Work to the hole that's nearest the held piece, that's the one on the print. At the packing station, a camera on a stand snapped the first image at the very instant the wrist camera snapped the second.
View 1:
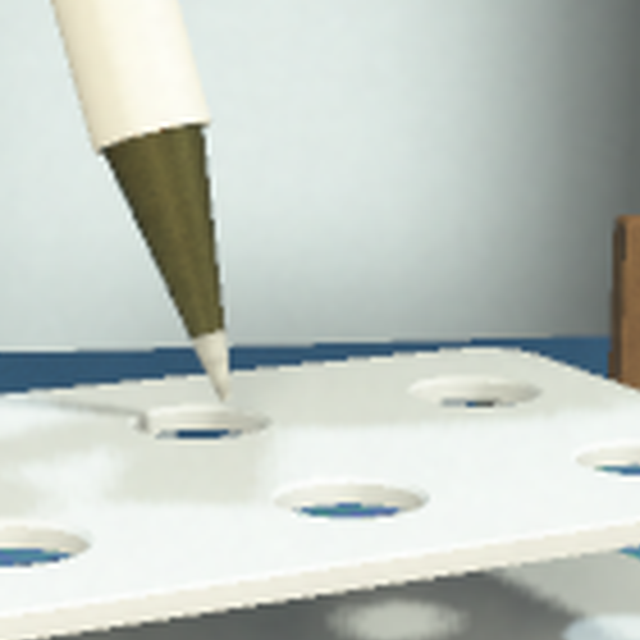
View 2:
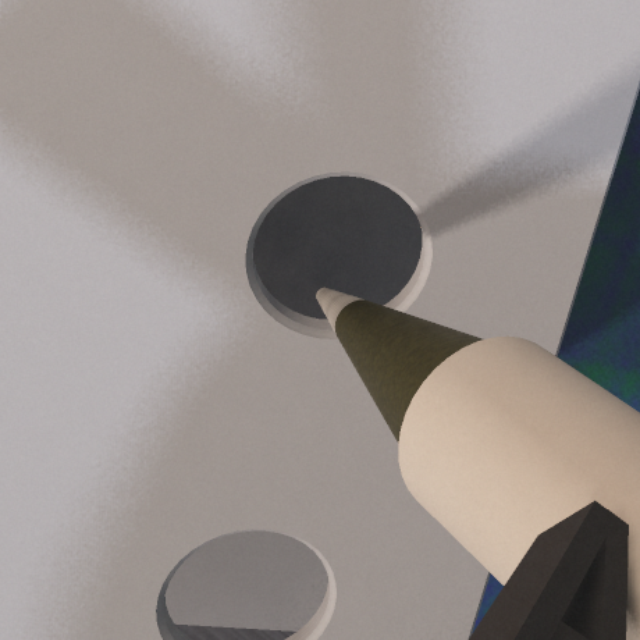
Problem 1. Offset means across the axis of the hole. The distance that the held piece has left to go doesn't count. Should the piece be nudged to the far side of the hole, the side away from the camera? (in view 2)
No
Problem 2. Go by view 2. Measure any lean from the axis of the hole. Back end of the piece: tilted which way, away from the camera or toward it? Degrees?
Toward the camera, 2°
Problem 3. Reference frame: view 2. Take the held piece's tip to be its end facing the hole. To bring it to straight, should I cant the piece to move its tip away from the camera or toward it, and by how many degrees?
Tip toward the camera, 2°
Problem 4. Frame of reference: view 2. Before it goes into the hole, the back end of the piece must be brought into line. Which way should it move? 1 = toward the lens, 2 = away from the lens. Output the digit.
2
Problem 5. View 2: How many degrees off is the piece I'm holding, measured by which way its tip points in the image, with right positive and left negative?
-20°
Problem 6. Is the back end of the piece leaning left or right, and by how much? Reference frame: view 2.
Right, 20°
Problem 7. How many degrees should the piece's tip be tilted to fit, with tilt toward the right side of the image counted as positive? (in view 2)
20°
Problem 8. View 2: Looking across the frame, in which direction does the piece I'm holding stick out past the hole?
To the left.
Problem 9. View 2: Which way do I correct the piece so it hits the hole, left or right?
right
